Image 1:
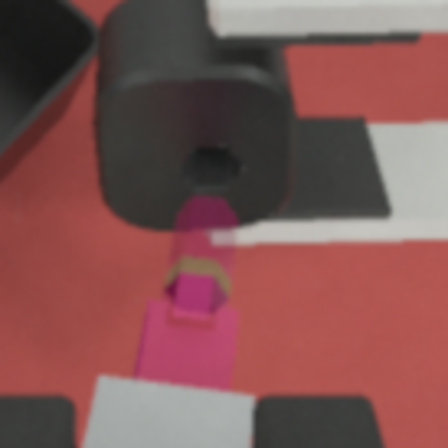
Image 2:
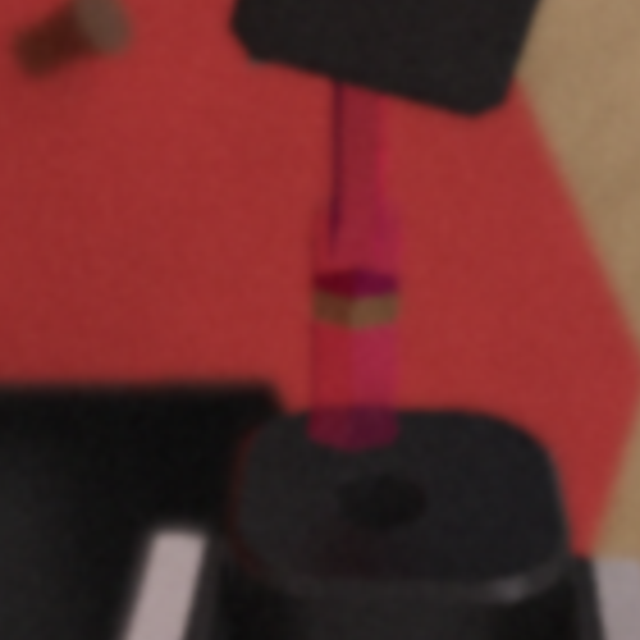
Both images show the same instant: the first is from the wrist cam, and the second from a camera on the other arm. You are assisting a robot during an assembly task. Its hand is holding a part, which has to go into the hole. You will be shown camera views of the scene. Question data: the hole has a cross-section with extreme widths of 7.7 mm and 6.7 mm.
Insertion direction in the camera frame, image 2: [-0.01, 0.89, 0.46]
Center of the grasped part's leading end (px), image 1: (208, 215)
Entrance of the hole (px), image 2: (378, 498)
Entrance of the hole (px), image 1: (211, 168)
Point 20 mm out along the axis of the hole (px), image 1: (220, 299)
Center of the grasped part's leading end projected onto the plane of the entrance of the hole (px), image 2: (351, 492)
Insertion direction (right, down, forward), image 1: [0.00, -0.57, 0.82]
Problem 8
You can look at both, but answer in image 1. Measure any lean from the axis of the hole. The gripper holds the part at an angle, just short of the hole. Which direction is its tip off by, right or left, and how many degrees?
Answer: Right, 9 degrees
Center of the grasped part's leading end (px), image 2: (353, 430)
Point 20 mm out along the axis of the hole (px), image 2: (386, 267)
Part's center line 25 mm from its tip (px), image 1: (180, 398)
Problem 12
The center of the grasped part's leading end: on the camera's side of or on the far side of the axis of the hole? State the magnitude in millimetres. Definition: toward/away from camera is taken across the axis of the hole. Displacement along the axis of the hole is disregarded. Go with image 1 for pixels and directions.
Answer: Far side, 2 mm
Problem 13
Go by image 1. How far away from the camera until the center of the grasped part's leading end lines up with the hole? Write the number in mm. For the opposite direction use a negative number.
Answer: -2
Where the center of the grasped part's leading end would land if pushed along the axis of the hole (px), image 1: (205, 181)
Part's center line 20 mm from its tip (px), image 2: (359, 172)
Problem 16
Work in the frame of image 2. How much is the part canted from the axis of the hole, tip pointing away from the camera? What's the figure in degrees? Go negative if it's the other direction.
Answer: -9
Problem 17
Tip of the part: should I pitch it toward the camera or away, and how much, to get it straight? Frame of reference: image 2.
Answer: Away, 9°
